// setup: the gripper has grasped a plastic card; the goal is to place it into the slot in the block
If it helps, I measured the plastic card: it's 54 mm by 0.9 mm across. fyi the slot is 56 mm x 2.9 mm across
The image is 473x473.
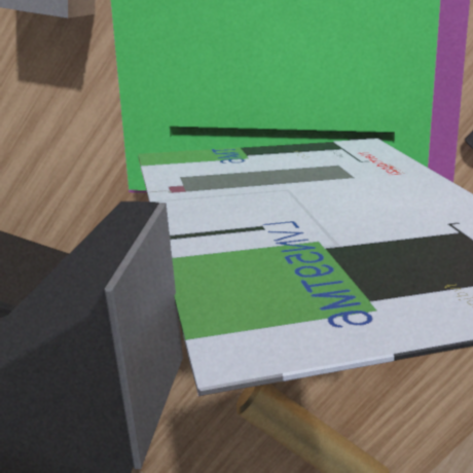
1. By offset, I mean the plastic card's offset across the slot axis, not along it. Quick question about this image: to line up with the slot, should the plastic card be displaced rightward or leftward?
It should be displaced rightward.
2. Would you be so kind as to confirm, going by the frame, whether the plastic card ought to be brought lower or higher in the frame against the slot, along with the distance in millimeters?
Lower, 1 mm
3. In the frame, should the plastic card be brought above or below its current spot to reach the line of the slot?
Below
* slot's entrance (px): (281, 134)
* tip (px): (264, 147)
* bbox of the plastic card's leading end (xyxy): [144, 139, 371, 157]
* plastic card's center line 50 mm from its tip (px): (342, 226)
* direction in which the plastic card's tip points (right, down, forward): [-0.33, -0.34, 0.88]
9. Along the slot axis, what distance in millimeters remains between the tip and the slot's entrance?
Unclear when looking along the axis: roughly 7 to 24 mm. A side view would help.
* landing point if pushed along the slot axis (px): (274, 129)
